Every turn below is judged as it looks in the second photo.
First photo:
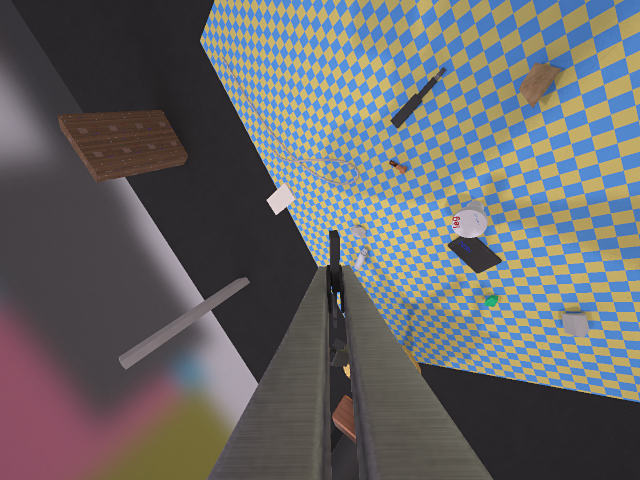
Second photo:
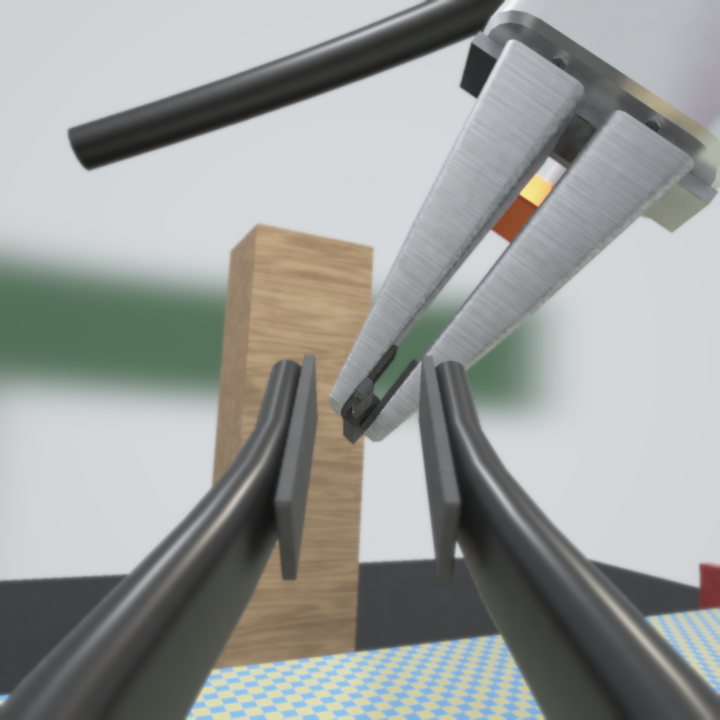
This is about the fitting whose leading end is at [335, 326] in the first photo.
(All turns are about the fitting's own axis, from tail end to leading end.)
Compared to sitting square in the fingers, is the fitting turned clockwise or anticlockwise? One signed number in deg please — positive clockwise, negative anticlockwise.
5

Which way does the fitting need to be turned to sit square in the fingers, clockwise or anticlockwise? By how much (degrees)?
5° anticlockwise
